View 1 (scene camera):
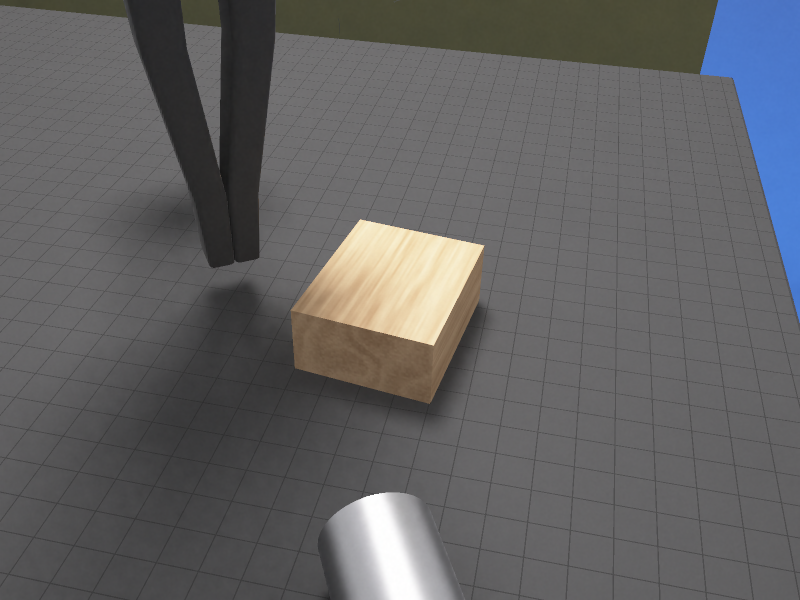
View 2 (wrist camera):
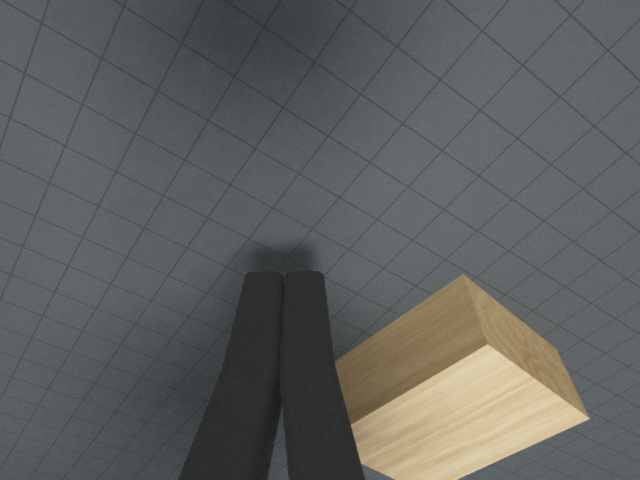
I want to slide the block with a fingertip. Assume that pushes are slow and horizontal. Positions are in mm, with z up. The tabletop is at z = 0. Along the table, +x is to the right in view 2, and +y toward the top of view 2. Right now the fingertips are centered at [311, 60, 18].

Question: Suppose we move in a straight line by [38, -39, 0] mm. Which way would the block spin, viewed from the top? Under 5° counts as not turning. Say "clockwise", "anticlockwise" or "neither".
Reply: neither
